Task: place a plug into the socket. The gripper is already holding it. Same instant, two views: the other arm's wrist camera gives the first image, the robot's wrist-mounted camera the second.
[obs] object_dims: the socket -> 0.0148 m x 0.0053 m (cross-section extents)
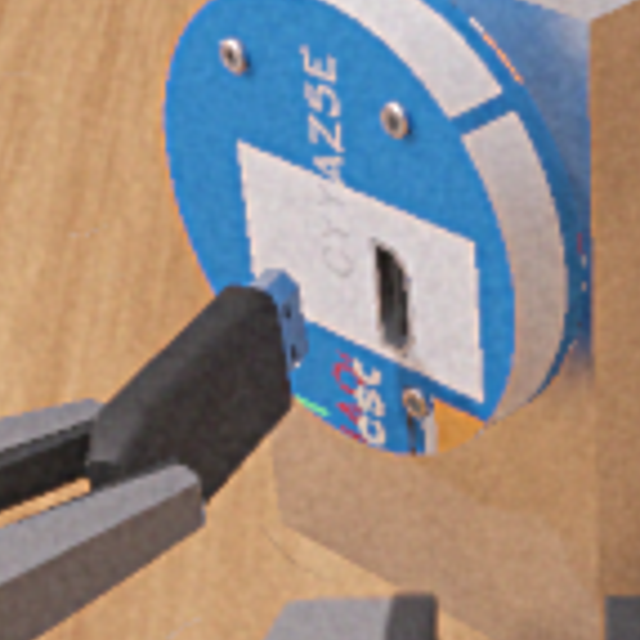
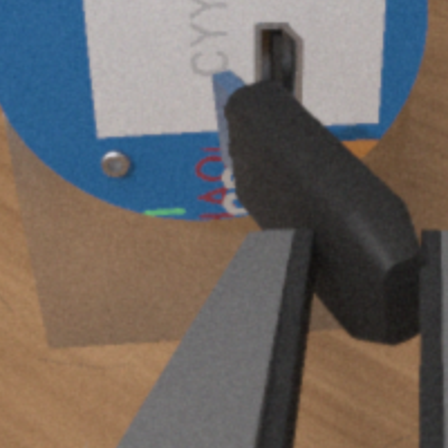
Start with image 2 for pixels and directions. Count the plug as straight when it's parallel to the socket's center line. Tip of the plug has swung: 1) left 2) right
1
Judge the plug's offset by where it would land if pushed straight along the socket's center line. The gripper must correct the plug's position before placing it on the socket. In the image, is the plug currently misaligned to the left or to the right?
To the left
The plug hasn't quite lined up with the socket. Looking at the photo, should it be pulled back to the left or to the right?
It should be pulled back to the right.
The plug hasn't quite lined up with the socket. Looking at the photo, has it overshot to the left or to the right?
It has overshot to the left.
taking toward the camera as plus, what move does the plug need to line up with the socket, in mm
-0.7 mm
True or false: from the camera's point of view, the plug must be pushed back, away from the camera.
True
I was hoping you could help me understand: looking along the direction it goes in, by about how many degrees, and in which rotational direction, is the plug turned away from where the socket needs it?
4° counterclockwise
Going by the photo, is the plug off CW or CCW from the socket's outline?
It's off 4° CCW.
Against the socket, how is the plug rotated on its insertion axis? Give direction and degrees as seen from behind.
Anticlockwise 4°
